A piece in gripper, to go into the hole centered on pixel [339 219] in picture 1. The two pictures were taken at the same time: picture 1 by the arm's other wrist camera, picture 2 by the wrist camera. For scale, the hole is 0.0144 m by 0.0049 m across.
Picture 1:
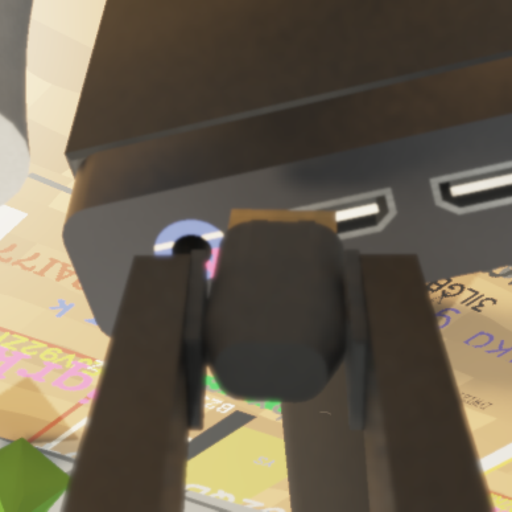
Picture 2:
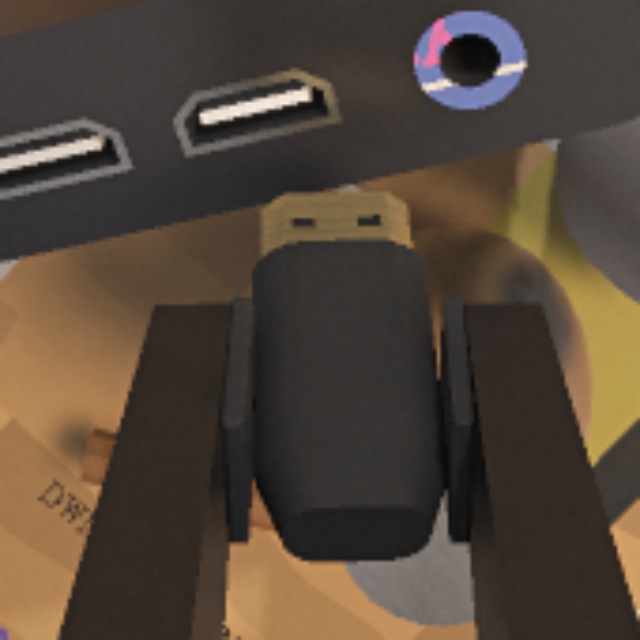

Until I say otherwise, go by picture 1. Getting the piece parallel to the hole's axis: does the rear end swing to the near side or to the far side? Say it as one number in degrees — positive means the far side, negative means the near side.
10
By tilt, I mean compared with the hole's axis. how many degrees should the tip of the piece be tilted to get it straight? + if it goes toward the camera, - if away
+10°
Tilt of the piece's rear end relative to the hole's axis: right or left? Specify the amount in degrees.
2° left
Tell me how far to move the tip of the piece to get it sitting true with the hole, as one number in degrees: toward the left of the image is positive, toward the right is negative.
2°
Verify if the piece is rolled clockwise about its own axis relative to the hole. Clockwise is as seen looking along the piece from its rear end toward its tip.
yes
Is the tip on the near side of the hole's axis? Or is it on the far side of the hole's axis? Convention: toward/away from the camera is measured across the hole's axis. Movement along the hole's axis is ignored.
near side
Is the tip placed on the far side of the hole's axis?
no
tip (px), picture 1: (284, 224)
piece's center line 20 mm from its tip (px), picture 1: (277, 293)
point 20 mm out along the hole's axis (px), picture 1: (346, 306)
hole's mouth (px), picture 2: (254, 110)
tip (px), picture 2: (334, 208)
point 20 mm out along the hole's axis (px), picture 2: (244, 219)
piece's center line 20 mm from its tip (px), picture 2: (344, 363)
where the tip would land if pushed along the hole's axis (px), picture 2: (334, 158)
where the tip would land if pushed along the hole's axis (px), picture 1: (283, 186)
